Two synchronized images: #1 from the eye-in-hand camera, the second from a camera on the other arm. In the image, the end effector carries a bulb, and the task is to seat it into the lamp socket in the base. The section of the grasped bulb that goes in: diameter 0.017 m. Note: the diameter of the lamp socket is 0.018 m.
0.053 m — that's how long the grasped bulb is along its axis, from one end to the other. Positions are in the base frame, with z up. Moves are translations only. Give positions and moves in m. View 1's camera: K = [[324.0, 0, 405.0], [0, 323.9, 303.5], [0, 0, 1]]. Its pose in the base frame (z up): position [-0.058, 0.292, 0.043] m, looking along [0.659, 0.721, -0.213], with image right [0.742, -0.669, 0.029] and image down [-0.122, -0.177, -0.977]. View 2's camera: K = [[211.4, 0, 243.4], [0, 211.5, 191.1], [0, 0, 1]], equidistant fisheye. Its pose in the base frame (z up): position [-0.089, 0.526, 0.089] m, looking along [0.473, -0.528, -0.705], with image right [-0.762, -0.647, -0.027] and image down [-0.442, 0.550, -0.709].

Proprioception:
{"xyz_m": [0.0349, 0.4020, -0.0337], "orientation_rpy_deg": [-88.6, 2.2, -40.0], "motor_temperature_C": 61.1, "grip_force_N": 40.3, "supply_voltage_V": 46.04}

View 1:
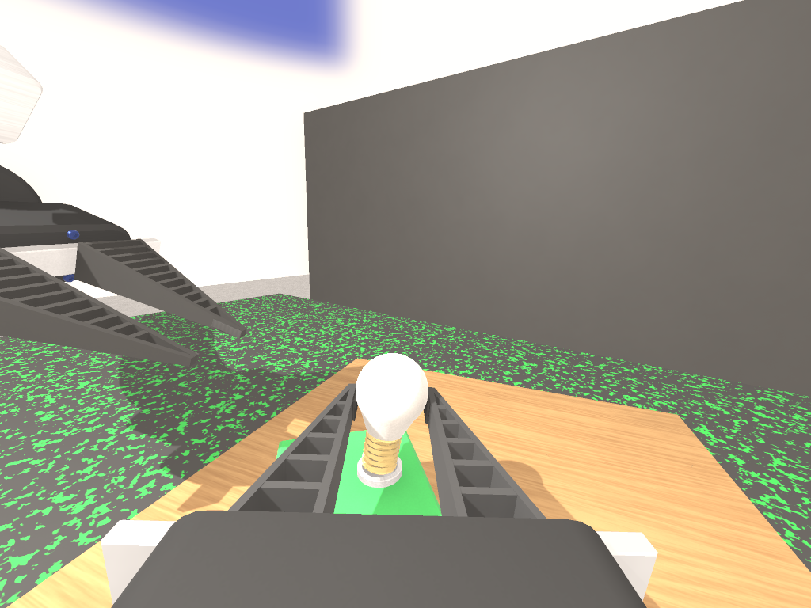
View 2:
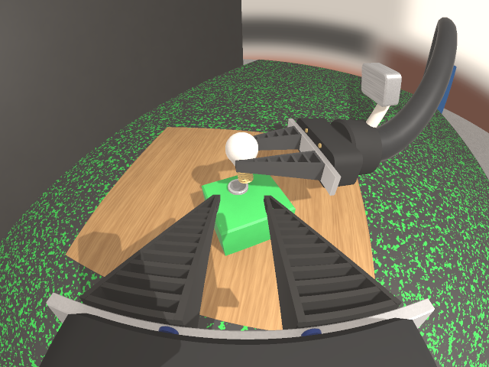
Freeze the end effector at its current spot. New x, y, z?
[0.0349, 0.4020, -0.0337]
